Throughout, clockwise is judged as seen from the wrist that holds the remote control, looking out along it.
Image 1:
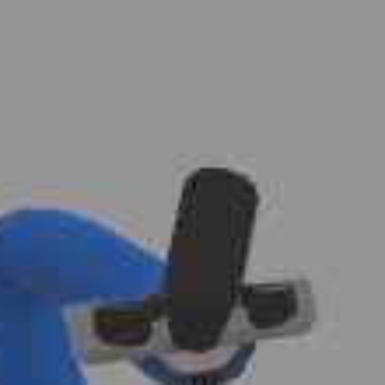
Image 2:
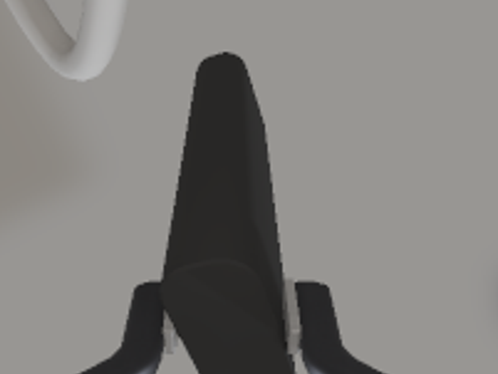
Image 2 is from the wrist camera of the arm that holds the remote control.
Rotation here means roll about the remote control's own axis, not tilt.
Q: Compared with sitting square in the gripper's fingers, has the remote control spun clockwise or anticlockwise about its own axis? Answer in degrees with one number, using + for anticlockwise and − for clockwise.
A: 17.7
